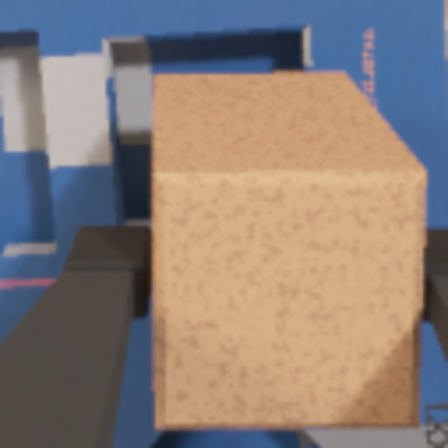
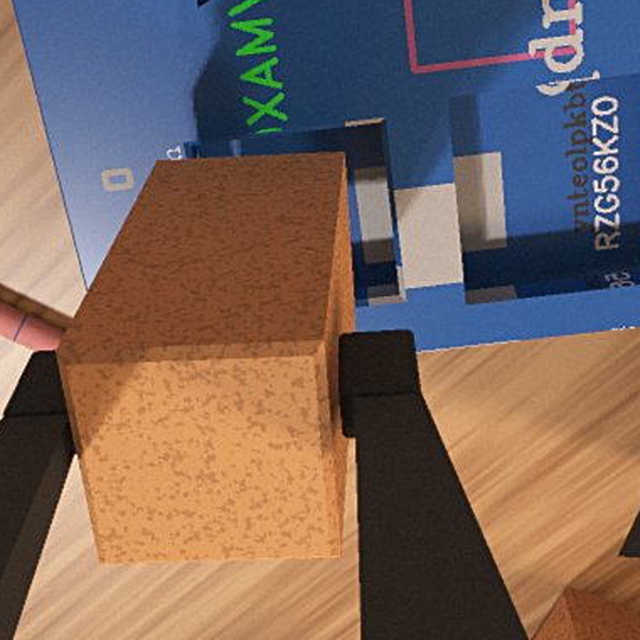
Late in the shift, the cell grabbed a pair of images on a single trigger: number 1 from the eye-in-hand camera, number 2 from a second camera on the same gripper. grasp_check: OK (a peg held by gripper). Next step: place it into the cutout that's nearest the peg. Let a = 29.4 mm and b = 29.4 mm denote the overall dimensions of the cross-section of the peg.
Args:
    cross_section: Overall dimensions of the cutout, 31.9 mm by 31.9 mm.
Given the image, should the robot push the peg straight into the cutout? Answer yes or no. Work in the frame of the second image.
No. Swing the peg's tail end 2° right, pivoting on its tip. Roll it 4° counterclockwise, as seen from its tail end. Move the peg 6 mm right and 1 mm away from the camera. Then push it straight in.
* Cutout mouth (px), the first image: (211, 133)
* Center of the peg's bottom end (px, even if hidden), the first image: (248, 164)
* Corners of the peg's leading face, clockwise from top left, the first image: (161, 80), (336, 79), (333, 247), (162, 247)
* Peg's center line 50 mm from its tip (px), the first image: (276, 262)
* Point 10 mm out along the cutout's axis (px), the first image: (211, 146)
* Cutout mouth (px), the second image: (298, 224)
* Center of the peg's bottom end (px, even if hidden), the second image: (260, 240)
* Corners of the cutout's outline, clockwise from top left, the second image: (190, 147), (380, 123), (400, 297), (223, 318)
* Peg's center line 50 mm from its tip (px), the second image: (221, 395)
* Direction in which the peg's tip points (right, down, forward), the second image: [0.02, -0.49, 0.87]
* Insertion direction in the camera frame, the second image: [-0.03, -0.48, 0.88]
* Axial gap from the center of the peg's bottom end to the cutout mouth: 12 mm
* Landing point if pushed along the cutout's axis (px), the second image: (264, 214)
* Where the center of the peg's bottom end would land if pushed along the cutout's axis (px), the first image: (246, 147)
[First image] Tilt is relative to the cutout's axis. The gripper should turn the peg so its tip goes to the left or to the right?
So the tip goes to the right.
